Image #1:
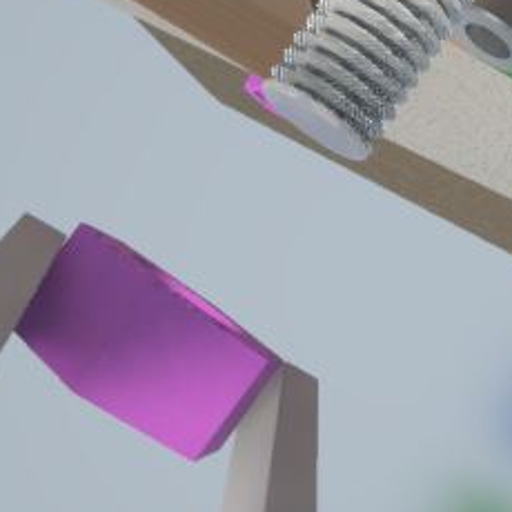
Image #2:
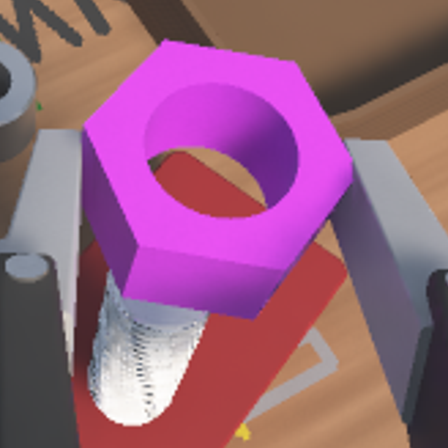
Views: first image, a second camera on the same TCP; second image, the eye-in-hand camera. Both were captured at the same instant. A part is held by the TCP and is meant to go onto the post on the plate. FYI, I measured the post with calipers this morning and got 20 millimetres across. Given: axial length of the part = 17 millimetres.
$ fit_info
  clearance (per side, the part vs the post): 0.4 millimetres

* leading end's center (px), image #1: (190, 295)
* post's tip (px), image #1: (312, 125)
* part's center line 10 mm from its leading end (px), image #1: (148, 350)
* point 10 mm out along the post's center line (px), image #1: (275, 178)
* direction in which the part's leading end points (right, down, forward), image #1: [0.59, -0.80, 0.09]
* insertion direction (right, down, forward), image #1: [0.55, -0.83, 0.10]
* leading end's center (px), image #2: (197, 207)
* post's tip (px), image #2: (164, 276)
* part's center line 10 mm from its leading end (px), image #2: (211, 174)
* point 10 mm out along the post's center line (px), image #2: (172, 253)
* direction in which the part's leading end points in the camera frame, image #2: [-0.08, 0.50, 0.86]
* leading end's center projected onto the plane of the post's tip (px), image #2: (169, 288)
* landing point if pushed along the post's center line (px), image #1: (311, 120)
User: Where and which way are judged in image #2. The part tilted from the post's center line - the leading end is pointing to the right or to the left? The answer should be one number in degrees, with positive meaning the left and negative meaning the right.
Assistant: 2
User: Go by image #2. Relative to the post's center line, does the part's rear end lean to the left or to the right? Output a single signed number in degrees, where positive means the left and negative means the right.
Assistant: -2
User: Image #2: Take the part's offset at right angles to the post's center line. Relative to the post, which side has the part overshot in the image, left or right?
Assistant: Right
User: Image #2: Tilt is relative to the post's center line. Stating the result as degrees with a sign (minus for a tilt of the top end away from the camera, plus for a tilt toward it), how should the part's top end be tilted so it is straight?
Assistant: +2°
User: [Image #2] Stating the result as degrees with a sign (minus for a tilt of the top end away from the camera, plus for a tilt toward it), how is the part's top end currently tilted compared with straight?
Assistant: -2°
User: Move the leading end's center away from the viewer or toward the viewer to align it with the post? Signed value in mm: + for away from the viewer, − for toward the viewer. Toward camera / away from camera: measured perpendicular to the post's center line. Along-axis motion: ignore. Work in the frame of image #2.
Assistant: 1.8
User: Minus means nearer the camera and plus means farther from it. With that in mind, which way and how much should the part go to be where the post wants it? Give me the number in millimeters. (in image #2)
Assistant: +1.8 mm
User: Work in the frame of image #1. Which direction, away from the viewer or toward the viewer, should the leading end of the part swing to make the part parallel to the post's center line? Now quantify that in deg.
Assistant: away, 1°
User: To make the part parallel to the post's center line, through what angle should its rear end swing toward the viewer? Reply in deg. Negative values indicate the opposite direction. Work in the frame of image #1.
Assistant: 1
